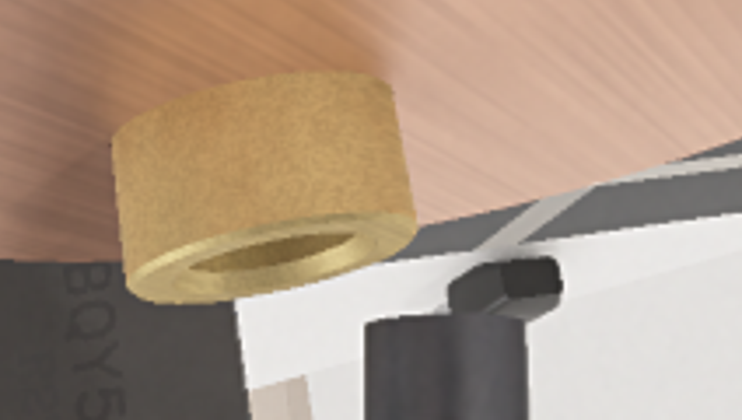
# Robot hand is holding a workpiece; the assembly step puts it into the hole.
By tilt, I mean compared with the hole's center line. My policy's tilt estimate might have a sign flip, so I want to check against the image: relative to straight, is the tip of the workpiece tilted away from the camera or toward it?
The tip is tilted toward the camera.

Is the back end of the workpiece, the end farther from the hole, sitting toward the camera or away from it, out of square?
Away from it

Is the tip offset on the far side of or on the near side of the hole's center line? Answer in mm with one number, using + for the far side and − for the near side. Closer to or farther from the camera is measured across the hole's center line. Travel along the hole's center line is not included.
-5

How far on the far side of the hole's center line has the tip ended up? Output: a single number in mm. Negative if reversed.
-5

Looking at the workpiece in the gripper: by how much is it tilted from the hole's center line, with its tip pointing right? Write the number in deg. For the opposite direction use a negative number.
+11

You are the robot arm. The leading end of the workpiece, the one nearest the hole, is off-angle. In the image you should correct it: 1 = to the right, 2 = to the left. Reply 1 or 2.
2

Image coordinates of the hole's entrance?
(275, 263)

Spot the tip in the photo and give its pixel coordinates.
(445, 324)

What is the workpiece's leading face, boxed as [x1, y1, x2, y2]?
[363, 313, 526, 334]

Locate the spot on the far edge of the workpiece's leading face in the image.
(444, 334)

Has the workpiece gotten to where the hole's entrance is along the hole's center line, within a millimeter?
No

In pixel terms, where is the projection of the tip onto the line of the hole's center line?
(291, 372)
